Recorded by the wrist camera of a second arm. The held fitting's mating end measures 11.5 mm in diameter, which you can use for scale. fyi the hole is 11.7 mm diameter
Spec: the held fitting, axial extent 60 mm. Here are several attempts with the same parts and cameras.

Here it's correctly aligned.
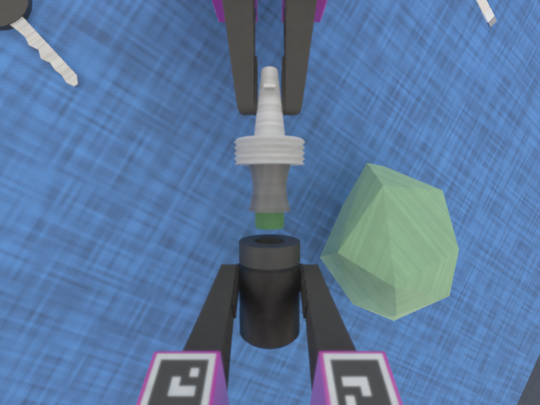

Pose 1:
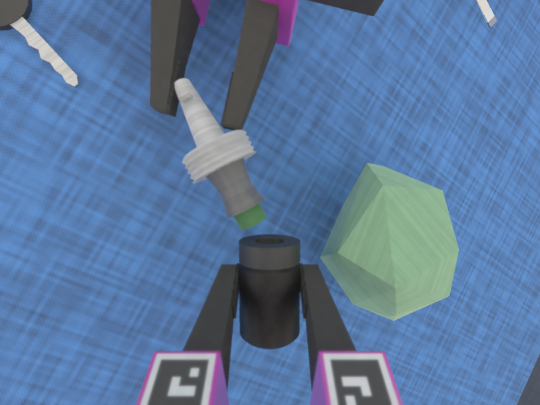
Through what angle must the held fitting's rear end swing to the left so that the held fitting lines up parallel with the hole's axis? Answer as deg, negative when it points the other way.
-27
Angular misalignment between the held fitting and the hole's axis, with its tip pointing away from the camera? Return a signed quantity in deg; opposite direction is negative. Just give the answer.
0
